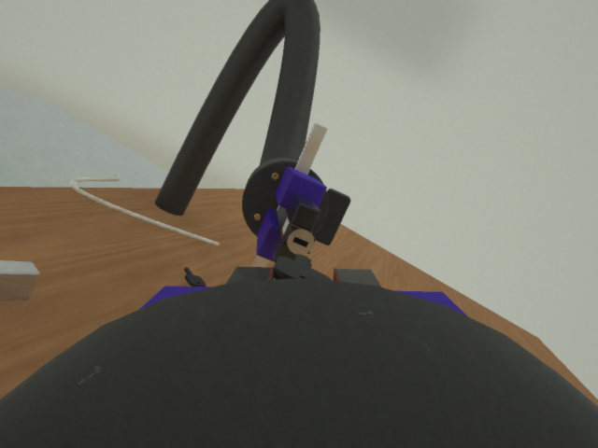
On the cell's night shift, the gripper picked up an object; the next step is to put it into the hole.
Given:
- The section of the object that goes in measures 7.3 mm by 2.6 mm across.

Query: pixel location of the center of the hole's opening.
[300, 242]

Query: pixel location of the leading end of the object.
[303, 258]

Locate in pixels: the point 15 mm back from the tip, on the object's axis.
[303, 267]

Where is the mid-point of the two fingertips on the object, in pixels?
[303, 284]

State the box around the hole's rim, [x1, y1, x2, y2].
[292, 236, 308, 247]

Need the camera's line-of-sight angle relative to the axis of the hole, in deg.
15

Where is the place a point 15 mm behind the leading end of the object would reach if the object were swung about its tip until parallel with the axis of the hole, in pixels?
[307, 268]

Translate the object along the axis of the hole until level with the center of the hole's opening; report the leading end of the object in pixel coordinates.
[298, 242]

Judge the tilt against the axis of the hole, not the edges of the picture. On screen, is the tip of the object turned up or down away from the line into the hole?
down

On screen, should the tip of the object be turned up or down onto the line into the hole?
up

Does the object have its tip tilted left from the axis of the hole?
No

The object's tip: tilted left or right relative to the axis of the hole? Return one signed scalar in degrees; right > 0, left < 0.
6

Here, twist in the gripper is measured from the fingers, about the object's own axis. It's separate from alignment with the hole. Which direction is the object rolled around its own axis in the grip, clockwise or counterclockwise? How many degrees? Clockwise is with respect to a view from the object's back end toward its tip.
23° clockwise
